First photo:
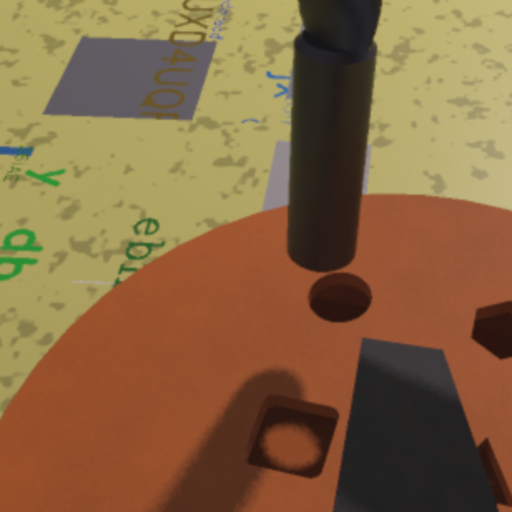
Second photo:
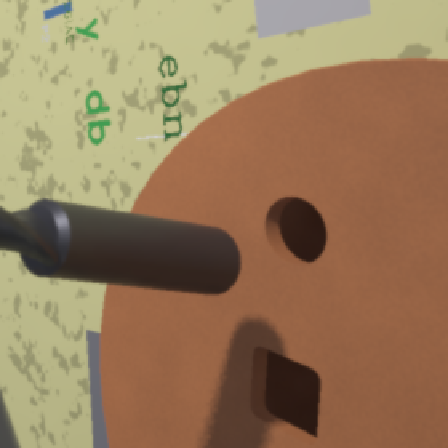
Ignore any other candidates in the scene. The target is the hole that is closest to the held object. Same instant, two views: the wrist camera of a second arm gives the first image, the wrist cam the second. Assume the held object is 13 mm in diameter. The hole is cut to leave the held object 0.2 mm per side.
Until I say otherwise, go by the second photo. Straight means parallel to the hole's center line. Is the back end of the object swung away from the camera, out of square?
No

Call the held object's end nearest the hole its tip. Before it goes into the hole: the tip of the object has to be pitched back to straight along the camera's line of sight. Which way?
Toward the lens

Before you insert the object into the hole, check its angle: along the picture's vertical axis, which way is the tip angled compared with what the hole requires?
Down

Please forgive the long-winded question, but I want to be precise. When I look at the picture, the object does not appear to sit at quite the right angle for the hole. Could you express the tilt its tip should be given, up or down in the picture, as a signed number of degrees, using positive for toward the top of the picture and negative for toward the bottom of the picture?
+8.3°

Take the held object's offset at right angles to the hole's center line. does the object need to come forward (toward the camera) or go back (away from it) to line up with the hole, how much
forward, 3.1 mm

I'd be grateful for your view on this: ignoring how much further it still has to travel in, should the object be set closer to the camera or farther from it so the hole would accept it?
closer

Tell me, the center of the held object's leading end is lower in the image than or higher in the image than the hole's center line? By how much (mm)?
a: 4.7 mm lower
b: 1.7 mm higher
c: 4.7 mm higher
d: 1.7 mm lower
a

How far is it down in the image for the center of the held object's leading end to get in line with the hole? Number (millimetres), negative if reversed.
-4.7
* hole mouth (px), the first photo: [339, 296]
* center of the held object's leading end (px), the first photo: [321, 254]
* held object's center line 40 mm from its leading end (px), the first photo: [334, 59]
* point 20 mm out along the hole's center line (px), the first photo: [336, 232]
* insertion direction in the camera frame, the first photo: [0.01, 0.65, 0.76]
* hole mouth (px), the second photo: [294, 230]
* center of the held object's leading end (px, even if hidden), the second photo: [214, 261]
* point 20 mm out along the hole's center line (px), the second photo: [219, 235]
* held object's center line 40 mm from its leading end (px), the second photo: [54, 239]
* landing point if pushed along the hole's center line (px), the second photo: [285, 255]
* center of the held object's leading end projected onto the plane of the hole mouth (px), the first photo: [325, 315]

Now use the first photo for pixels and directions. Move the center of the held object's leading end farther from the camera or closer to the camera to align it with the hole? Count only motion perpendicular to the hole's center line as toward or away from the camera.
farther

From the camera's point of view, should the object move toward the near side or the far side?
Toward the far side.

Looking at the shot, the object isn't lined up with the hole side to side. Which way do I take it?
Right

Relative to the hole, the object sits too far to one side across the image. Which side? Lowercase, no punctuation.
left
